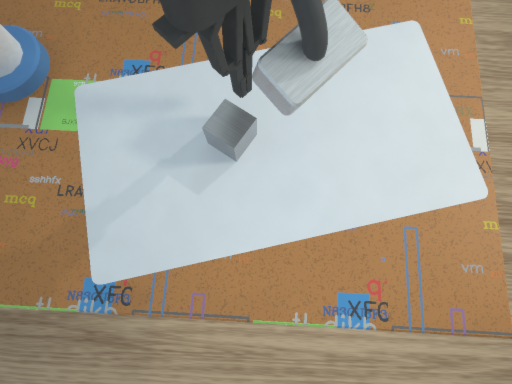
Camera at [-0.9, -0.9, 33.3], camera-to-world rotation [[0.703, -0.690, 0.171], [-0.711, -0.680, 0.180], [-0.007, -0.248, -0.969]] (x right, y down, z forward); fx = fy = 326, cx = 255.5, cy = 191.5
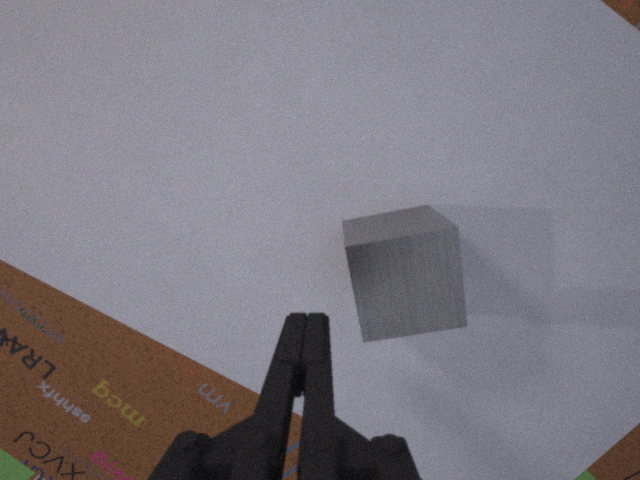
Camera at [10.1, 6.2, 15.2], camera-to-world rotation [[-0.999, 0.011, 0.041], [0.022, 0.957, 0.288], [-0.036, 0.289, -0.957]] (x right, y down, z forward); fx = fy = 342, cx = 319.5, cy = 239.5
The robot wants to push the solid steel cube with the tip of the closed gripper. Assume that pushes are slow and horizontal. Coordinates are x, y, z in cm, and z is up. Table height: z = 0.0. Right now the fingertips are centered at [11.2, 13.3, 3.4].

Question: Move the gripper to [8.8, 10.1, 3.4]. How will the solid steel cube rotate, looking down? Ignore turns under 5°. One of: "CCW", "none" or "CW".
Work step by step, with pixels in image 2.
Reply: The push goes from [307, 328] to [371, 249].
In image 2, it goes mostly up.
The center of mass is at [397, 268]. Projected to the push's height, it's at [405, 283].
The push's line passes left of the center of mass.
Pushing up, left of the center of mass, turns it clockwise.
Answer: CW

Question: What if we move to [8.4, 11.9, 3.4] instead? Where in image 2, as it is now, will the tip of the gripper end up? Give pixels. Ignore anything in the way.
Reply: [379, 295]

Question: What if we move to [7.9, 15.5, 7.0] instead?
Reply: [408, 455]
